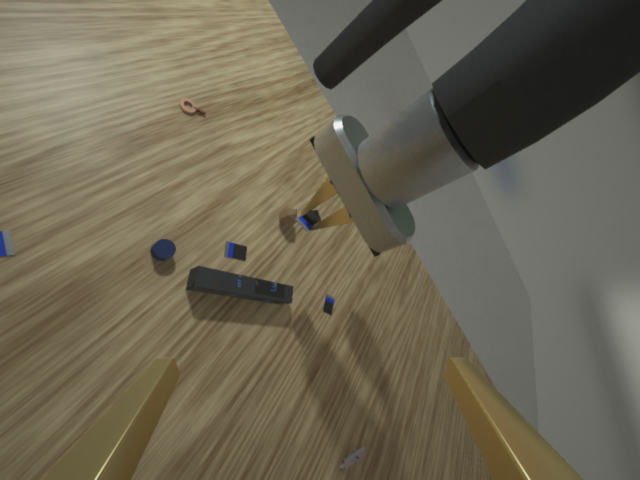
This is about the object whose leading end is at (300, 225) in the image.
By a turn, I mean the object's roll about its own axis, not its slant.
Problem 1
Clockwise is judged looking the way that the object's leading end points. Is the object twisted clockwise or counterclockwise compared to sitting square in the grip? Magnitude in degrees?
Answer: Clockwise, 19.5°
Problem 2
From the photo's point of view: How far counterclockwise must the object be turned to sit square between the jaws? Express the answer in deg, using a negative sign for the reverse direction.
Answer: -19.5
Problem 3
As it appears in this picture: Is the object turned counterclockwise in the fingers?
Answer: Yes
